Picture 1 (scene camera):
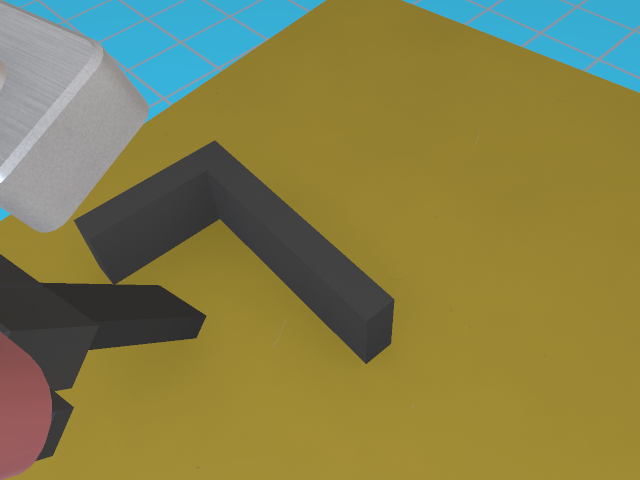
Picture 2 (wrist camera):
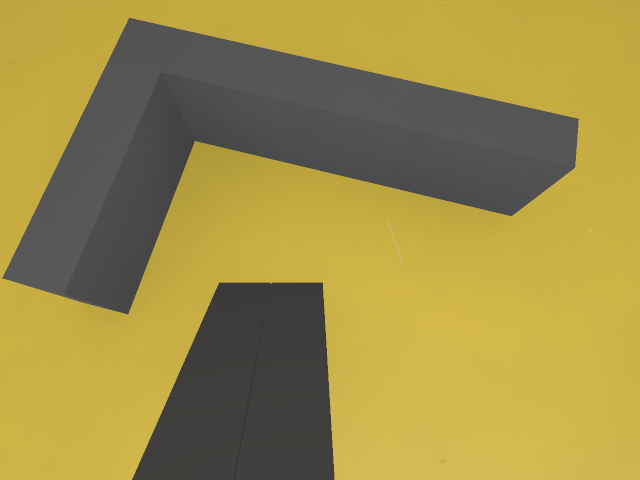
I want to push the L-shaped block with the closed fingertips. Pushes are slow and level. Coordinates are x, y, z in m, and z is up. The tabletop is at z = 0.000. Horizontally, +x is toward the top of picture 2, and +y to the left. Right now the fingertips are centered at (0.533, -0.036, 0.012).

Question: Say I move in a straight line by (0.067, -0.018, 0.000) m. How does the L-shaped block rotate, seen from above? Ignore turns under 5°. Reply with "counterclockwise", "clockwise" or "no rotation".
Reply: counterclockwise

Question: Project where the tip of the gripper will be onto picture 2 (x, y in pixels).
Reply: (336, 88)

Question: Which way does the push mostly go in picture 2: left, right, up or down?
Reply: up
